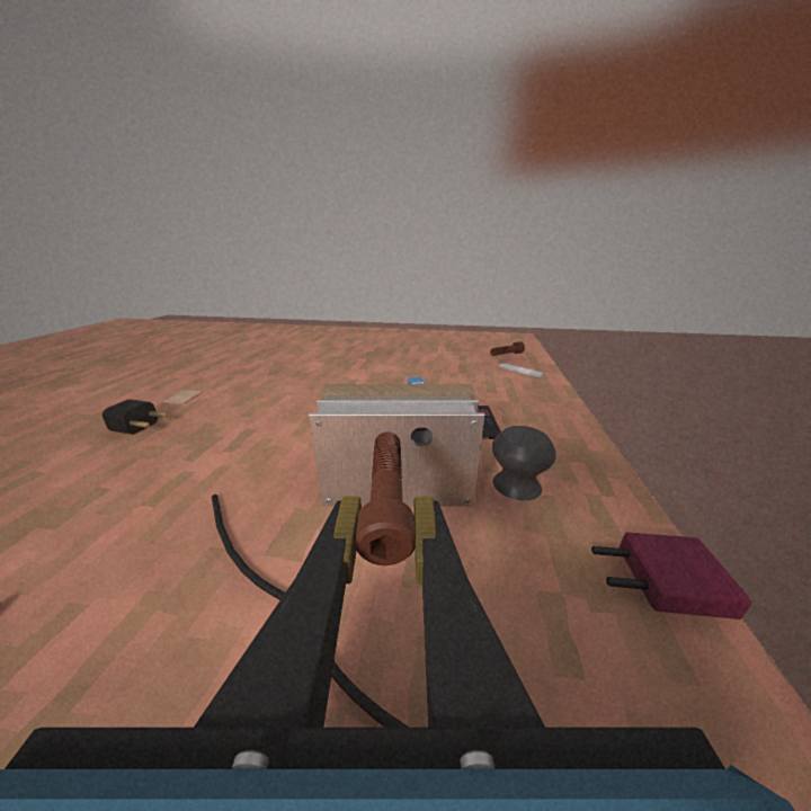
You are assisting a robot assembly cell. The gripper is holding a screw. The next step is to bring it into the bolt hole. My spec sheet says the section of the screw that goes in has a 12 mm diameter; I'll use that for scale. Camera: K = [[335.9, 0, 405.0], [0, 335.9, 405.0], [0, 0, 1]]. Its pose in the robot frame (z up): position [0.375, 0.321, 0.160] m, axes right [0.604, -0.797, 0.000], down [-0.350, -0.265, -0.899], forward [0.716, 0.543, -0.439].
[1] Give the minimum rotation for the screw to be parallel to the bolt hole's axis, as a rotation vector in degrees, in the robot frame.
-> [-1, 1, -2]

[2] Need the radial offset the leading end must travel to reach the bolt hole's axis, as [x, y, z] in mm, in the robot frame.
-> [10.8, -14.2, -22.7]

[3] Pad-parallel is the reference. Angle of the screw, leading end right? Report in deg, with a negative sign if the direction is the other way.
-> -2

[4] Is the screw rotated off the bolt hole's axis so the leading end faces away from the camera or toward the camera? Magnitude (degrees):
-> toward, 1°

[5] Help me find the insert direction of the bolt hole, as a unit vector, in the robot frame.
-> [0.80, 0.60, 0.00]

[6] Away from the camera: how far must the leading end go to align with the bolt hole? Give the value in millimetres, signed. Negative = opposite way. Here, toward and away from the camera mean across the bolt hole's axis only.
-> 22.9

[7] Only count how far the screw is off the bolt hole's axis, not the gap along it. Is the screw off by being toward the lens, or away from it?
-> Toward the lens, 22.9 mm.

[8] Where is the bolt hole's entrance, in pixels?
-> (421,437)

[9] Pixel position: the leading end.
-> (387,442)

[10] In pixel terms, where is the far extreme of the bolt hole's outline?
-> (421,446)

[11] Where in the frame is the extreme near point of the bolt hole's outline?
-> (421,427)

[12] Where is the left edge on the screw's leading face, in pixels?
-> (374,442)

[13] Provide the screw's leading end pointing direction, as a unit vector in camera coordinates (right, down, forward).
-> [-0.04, -0.45, 0.89]

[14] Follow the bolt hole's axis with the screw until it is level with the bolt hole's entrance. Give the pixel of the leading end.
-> (391,402)

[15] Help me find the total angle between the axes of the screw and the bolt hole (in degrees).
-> 2°
